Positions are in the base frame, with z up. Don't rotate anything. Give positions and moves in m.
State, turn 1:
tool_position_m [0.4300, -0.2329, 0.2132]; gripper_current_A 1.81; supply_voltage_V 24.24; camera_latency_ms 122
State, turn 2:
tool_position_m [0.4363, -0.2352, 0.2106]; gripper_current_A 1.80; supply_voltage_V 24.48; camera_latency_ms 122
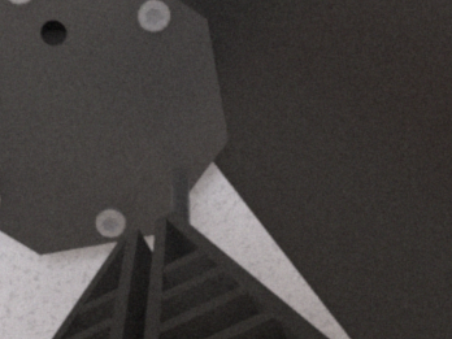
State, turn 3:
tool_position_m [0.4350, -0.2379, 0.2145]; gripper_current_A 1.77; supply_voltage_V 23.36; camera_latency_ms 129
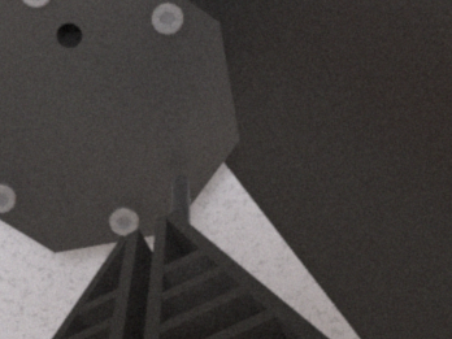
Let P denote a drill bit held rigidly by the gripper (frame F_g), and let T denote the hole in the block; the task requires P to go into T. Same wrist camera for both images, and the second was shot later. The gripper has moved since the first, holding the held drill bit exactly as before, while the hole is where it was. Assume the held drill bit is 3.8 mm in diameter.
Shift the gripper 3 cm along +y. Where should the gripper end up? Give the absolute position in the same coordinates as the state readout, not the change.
[0.4350, -0.2079, 0.2145]

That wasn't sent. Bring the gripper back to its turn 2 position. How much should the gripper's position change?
[0.0013, 0.0027, -0.0039]
